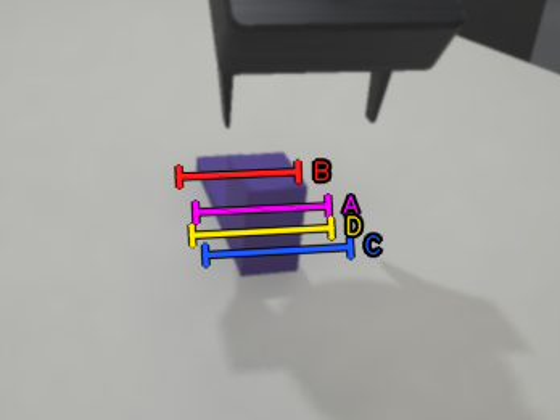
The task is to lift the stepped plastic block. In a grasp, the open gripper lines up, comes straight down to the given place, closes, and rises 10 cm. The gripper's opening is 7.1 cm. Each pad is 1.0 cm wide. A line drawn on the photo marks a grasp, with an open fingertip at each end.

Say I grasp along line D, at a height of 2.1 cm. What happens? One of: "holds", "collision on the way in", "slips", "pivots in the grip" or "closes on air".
holds
